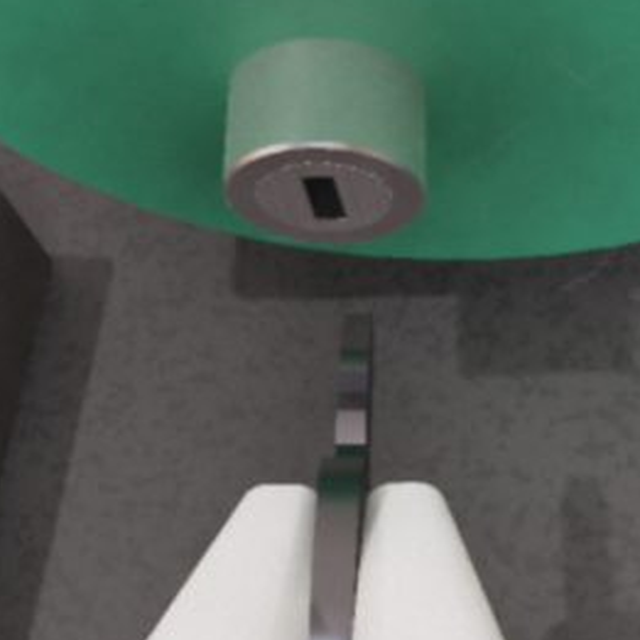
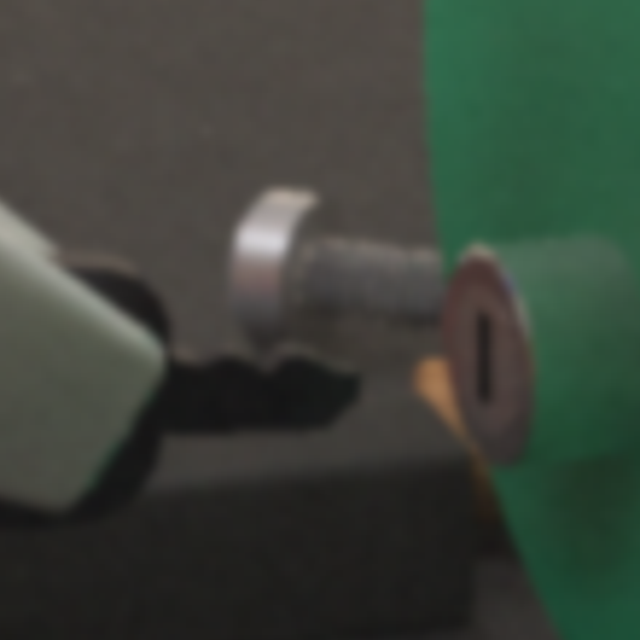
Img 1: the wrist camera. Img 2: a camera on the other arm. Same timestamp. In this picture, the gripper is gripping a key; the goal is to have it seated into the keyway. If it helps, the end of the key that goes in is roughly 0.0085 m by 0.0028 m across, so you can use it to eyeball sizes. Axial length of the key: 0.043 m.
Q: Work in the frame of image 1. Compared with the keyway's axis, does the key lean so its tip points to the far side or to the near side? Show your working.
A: If it were straight, the key would be seen about 65° from end-on
It's seen about 60° from end-on
Its tail end leans 65 - 60 = 5° to the near side, so its tip points to the far side
Answer: Far side

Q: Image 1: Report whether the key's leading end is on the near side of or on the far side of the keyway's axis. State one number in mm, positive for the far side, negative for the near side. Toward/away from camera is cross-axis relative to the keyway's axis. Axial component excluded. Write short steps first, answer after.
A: Image 1: tip at (359, 319), keyway at (324, 198)
Image 2: tip at (355, 381), keyway at (485, 359)
Let g be the gap along the axis, d the offset away from image 1's camera, and s the offset to the right in image 1
s ≈ 4.0 mm
In image 1 it looks 12.1 mm out along the axis: 0.87 g + 0.49 d - 0.01 s = 12.1
In image 2 it looks 0.5 mm across the axis (down is positive): 0.87 d + 0.5 s = 0.5
Solving: g = 14.9 mm, d = -1.7 mm
Answer: -1.7

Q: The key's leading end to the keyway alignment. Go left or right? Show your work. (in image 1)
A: Tip at (359, 319), keyway at (324, 198)
Gap along the axis ≈ 14.9 mm
Pushed straight in, it lands at (362, 192)
Its miss has a component of 37.8 px right
Scale that way ≈ 9.47 px/mm
Offset = 37.8 / 9.47 = 4.0 mm
Answer: Left

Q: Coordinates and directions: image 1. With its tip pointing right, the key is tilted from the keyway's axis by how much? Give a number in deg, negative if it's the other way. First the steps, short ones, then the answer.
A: Tip at (359, 319)
30 mm back along its center line: (345, 594)
If it were straight, that would be at (351, 604)
The difference has a component of 6.7 px left
At about 10.59 px/mm, that's 6.7 / 10.59 = 0.6 mm
Its tail end leans asin(0.6 / 30) = 1° that way, so its tip points right
Answer: 1

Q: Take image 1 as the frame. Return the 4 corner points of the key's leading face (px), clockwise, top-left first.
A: (344, 313), (372, 313), (373, 326), (346, 326)

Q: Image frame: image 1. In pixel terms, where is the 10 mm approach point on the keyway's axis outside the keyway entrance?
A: (321, 282)

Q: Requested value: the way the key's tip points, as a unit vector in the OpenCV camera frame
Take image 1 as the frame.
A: [-0.01, -0.90, 0.44]

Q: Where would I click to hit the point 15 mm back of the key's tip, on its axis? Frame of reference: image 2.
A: (200, 386)

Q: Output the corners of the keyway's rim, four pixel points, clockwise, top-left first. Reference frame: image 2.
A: (478, 308), (492, 318), (492, 410), (477, 399)

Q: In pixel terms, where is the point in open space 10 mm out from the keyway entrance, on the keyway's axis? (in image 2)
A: (387, 372)

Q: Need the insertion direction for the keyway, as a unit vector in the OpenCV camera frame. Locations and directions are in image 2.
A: [0.88, -0.13, 0.46]

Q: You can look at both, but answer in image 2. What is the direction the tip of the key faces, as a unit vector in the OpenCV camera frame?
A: [0.87, -0.03, 0.49]

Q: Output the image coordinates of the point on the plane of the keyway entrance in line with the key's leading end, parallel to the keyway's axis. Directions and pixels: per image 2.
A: (503, 362)
